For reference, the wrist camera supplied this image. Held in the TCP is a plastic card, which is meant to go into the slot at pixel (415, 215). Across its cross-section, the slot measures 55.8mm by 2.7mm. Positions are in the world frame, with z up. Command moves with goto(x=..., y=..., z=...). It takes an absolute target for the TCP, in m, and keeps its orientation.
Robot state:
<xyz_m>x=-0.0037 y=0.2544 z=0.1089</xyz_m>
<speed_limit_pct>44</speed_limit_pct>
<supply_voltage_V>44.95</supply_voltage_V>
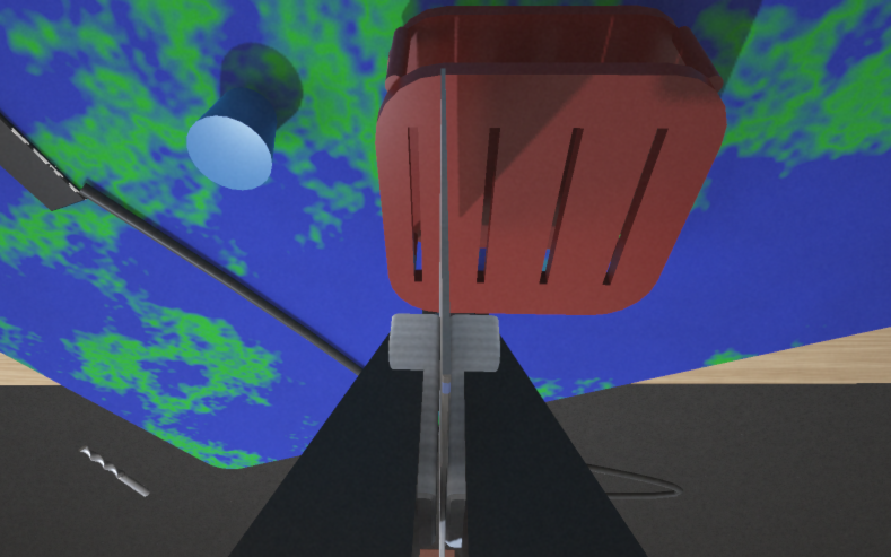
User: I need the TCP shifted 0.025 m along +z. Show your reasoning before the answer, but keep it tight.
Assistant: Now at x=-0.0037 y=0.2544 z=0.1089
Move by x=0.0000 y=0.0000 z=0.0250
x: -0.0037 + 0.0000 = -0.0037
y: 0.2544 + 0.0000 = 0.2544
z: 0.1089 + 0.0250 = 0.1339
Answer: goto(x=-0.0037, y=0.2544, z=0.1339)
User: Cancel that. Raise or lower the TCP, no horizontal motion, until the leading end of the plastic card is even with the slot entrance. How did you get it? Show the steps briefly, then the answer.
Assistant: Now at x=-0.0037 y=0.2544 z=0.1089
Move by x=0.0000 y=0.0000 z=-0.0120
x: -0.0037 + 0.0000 = -0.0037
y: 0.2544 + 0.0000 = 0.2544
z: 0.1089 - 0.0120 = 0.0969
Answer: goto(x=-0.0037, y=0.2544, z=0.0969)
